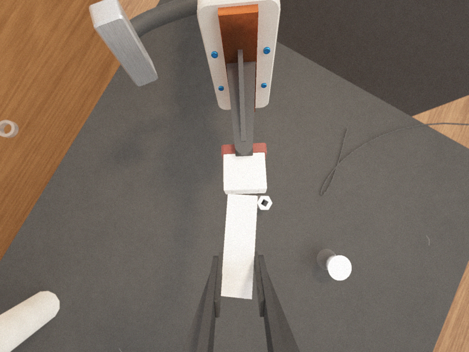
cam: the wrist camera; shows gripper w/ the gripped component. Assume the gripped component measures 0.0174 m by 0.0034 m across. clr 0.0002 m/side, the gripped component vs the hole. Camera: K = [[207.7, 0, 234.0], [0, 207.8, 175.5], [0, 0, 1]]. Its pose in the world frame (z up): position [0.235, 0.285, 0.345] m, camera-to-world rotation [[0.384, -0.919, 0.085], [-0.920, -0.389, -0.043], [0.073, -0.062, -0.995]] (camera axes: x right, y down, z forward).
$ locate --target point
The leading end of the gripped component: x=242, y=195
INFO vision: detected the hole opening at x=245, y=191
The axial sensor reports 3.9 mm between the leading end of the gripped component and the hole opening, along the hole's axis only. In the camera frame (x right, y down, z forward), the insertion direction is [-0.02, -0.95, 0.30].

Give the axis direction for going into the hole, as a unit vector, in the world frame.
[0.90, 0.38, -0.24]

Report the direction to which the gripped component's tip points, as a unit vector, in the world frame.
[0.95, 0.31, -0.07]

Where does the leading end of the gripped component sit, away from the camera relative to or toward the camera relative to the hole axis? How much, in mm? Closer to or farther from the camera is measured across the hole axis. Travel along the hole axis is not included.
Hard to tell from this view: somewhere between 11.0 mm toward and 2.0 mm away. I'd look again from closer, or from another side.

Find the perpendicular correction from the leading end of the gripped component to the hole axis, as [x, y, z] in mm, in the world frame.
[-0.7, -3.1, -7.4]

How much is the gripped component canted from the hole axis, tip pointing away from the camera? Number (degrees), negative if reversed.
-9

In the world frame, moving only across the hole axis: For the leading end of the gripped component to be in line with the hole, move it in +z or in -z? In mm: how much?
Hard to tell from this view: probably between 10.0 mm -z and 1.0 mm +z. I'd look again from closer, or from another side.

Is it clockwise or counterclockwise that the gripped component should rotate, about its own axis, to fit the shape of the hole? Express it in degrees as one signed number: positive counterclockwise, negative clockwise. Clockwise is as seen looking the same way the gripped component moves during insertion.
0

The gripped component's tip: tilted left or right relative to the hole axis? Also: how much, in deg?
Right, 6°

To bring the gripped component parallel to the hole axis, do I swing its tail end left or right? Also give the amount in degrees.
Right, 6°

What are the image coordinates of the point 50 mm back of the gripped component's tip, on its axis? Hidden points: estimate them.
x=237, y=283

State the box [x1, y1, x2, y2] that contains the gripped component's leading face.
[228, 194, 257, 196]

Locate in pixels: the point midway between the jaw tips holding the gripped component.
x=238, y=258

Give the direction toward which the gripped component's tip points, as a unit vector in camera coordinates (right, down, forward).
[0.07, -0.99, 0.13]

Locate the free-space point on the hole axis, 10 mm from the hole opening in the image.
x=245, y=207

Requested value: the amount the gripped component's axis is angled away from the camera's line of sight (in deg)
87°

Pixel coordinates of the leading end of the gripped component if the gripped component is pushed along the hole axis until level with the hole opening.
x=242, y=188

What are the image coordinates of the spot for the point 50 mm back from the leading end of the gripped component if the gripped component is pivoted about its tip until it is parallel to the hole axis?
x=245, y=288
